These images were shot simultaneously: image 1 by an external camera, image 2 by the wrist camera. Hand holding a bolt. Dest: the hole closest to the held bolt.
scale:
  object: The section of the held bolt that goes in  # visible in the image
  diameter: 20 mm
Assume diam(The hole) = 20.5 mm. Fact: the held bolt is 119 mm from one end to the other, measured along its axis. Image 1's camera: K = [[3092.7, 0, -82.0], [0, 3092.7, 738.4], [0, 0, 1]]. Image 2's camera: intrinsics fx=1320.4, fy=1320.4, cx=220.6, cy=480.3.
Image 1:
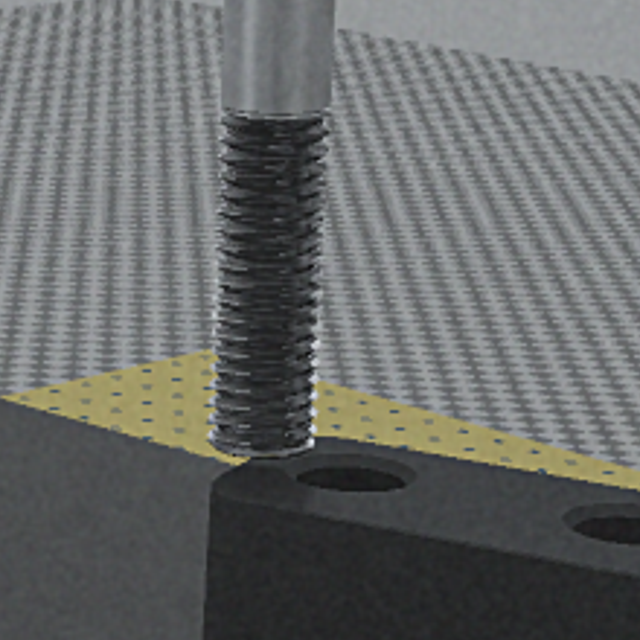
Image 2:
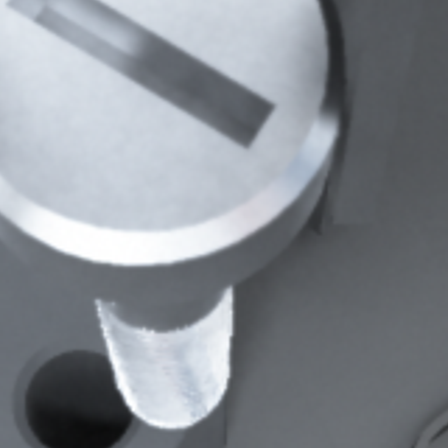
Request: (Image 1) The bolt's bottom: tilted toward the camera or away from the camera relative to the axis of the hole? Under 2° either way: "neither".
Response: neither
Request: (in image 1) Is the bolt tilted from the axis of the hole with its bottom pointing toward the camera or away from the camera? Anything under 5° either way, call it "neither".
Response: neither
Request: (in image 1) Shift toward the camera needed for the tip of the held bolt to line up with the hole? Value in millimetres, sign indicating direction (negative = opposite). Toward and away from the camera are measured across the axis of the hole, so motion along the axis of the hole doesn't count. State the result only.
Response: -5.8
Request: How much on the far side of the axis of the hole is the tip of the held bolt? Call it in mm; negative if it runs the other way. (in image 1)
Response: -5.8
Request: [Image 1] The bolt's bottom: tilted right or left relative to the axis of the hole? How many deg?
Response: 1.1° right
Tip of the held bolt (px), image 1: [261, 445]
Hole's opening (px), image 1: [351, 472]
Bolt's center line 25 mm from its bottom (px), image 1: [267, 312]
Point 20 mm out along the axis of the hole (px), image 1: [359, 367]
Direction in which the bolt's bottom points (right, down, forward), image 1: [0.00, 0.93, 0.36]
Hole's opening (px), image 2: [78, 400]
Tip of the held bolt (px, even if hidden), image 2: [172, 375]
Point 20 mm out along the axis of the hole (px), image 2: [65, 372]
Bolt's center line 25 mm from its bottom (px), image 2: [168, 337]
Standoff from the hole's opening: 5.9 mm
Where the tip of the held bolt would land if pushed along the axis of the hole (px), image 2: [173, 383]
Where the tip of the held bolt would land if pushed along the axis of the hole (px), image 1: [259, 476]
